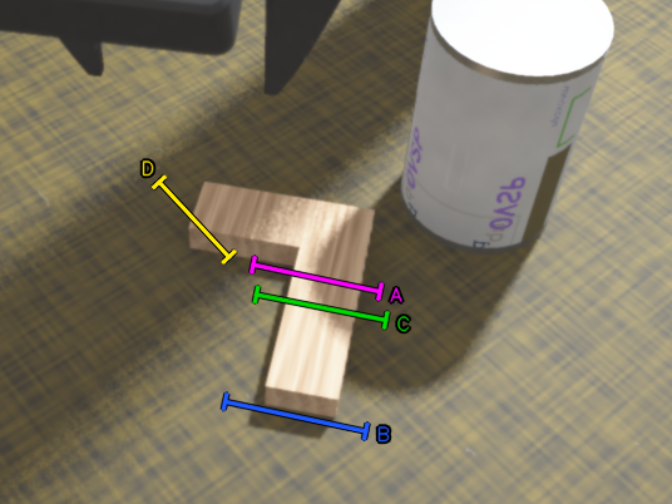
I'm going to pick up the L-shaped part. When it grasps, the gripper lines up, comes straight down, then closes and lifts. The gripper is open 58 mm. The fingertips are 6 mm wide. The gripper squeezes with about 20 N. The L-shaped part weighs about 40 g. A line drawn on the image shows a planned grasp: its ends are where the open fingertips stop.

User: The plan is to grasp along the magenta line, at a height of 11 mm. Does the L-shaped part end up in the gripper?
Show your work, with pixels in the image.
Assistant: Open fingertips: [253, 264] and [379, 291]
Way in: clear.
The fingers overlap it by 3 mm from their tips.
Width at the pads: 29 mm
Once gripped, the pads press on it head-on.
Weight: about 40 g
Center of mass: [298, 274], 15 mm horizontally from the middle of where it's gripped
The pads can hold that.
Answer: Yes.
